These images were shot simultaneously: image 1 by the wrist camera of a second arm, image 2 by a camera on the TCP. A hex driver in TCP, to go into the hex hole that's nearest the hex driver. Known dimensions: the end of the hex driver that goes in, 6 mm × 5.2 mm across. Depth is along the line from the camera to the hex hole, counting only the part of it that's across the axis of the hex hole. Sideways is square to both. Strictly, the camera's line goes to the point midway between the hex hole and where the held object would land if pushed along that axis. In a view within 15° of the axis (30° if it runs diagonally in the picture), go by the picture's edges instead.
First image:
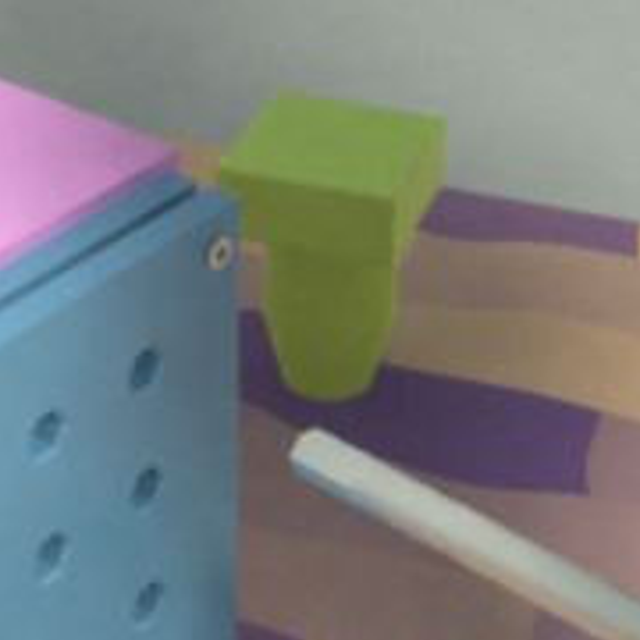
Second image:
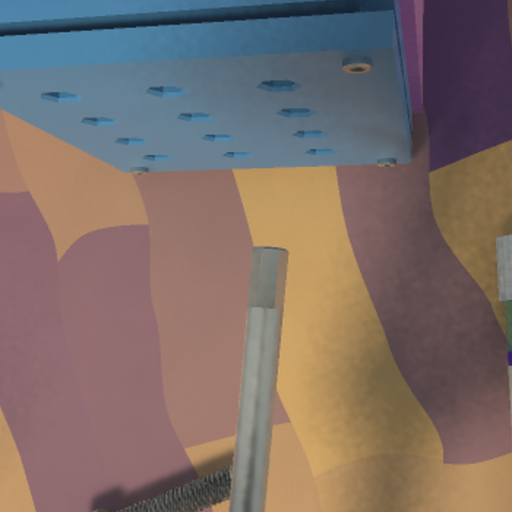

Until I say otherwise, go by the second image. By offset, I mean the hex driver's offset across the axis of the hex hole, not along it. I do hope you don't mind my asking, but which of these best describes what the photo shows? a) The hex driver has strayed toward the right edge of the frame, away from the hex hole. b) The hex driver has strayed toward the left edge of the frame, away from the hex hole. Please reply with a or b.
b

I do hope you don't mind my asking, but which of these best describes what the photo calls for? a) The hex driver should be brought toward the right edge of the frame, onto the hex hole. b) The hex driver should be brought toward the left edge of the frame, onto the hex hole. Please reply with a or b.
a

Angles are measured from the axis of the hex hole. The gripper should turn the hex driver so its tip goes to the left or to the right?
So the tip goes to the left.

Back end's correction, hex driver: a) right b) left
a
